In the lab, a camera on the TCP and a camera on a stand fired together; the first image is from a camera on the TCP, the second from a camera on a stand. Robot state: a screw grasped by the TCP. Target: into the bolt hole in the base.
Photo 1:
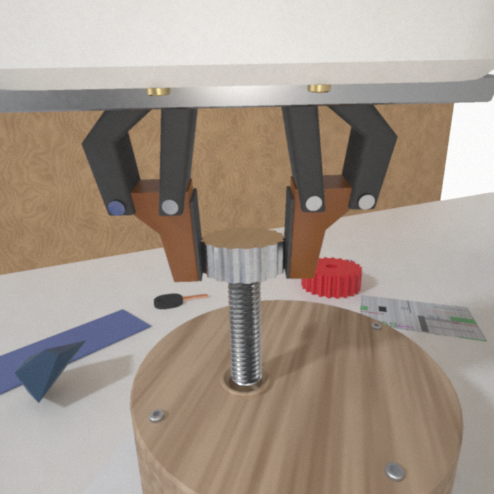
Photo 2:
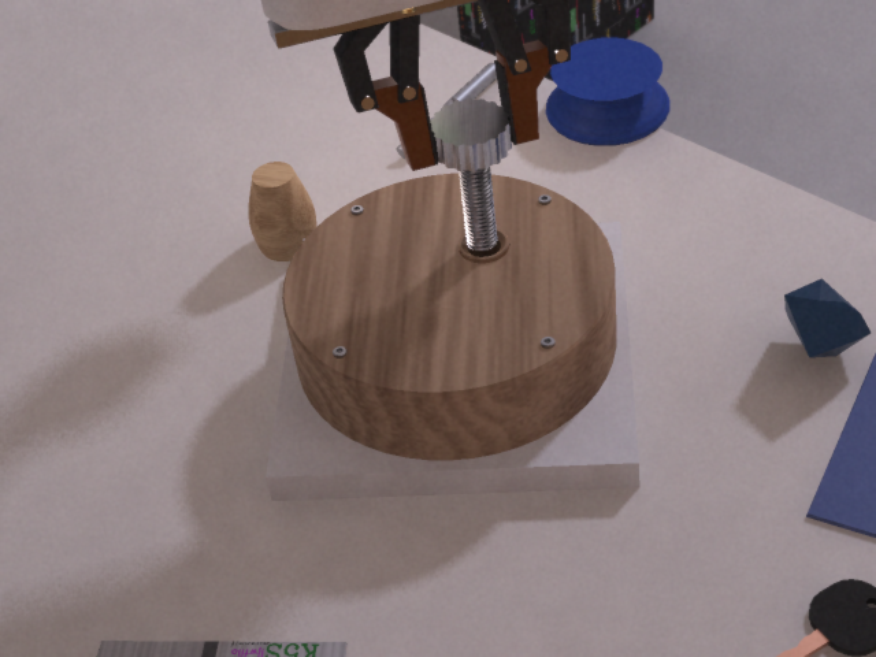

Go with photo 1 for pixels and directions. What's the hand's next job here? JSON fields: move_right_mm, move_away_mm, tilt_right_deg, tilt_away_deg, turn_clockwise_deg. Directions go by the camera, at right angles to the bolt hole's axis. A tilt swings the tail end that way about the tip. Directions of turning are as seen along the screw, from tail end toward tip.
{"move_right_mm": -0.4, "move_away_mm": 0.2, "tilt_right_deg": 0, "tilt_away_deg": 0, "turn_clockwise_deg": 0}
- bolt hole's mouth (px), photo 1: [245, 376]
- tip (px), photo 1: [246, 376]
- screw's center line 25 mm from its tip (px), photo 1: [245, 318]
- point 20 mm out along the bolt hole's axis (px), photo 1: [244, 331]
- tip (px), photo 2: [482, 242]
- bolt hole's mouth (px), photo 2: [483, 242]
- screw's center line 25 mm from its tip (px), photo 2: [476, 190]
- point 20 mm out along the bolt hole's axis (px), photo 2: [479, 201]
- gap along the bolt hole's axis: 0.2 mm
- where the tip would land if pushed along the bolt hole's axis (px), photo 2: [482, 242]
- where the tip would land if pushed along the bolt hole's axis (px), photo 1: [246, 377]
